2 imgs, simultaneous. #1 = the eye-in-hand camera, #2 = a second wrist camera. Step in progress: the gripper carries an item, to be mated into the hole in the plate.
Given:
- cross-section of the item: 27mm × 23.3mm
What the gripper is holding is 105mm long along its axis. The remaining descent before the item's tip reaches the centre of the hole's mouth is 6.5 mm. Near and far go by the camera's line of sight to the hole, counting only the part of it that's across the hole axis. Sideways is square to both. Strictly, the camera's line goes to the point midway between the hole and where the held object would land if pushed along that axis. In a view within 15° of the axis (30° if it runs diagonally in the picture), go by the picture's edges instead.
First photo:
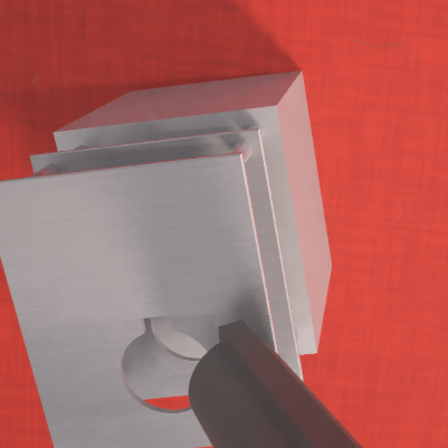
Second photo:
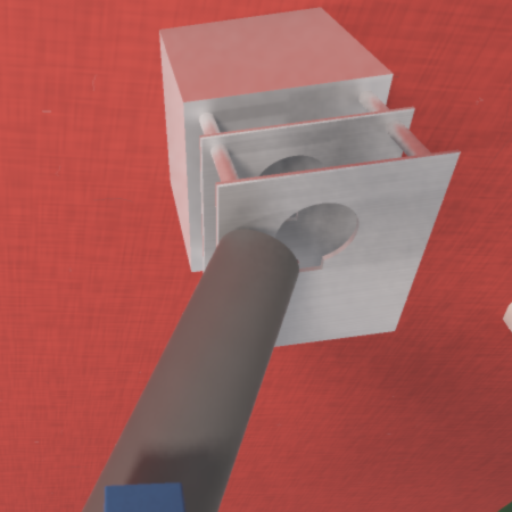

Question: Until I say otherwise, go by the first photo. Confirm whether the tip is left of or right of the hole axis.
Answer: Right
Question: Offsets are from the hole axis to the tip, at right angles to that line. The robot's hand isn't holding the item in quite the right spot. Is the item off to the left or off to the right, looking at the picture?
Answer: It's off to the right.
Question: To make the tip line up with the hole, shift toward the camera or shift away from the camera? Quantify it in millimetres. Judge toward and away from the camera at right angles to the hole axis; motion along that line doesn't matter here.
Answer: 10.1 mm away
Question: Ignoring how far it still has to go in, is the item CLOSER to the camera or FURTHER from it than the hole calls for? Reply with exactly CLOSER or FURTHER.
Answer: CLOSER
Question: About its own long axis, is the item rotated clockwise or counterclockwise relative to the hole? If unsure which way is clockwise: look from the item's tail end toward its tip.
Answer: Clockwise
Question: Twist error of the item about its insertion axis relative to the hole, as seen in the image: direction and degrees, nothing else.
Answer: clockwise 6°
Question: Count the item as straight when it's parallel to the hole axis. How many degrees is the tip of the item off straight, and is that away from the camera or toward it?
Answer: 19°, away from the camera
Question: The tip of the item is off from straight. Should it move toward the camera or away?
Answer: toward
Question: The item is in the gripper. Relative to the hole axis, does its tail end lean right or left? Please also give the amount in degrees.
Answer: 27° right
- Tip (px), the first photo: x=234, y=380
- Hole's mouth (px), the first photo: x=167, y=372
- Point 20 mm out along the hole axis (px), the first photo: x=139, y=426
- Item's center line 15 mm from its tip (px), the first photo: x=257, y=411
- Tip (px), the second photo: x=257, y=260
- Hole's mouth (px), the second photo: x=316, y=234
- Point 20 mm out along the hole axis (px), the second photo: x=345, y=288
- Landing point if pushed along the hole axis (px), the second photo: x=251, y=243
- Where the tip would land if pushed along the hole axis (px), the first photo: x=240, y=364
